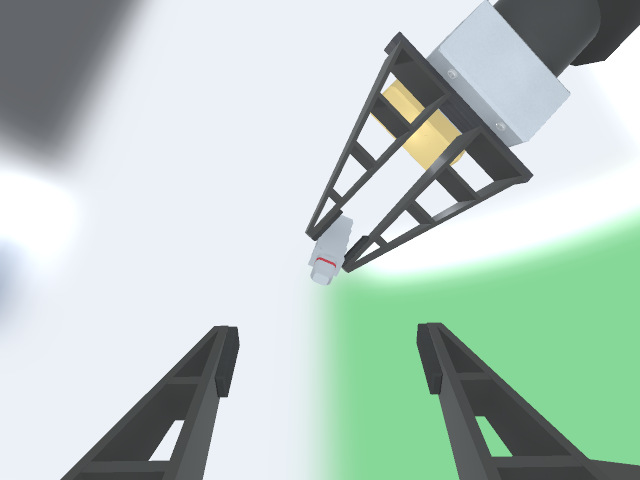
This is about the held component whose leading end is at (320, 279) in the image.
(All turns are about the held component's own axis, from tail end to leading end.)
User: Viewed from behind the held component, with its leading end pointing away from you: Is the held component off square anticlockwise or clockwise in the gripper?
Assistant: clockwise
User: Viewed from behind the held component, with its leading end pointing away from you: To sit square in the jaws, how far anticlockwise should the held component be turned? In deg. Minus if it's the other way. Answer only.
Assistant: 21
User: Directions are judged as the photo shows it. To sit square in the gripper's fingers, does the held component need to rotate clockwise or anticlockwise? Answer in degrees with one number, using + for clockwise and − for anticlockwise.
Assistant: 21
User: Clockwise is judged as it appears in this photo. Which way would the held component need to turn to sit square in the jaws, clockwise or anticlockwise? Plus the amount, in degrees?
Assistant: 21 degrees clockwise
